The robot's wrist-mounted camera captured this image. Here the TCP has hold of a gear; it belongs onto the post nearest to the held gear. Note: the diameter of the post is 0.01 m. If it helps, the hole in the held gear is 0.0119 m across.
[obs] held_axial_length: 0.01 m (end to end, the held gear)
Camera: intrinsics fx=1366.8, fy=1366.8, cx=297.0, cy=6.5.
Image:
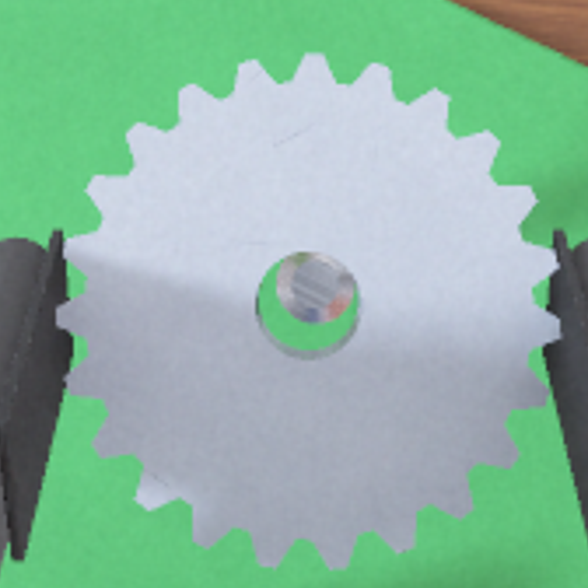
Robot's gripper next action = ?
Tilt the gear's rear end 3 degrees left, pivoting on its leading end. Move the gear 1.2 mm up in the image. Then guide it straight on.
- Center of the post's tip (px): (314, 284)
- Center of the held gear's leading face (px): (308, 298)
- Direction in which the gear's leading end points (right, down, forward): [0.01, 0.14, 0.99]
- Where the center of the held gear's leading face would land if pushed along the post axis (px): (311, 294)
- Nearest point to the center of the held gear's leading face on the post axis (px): (312, 288)
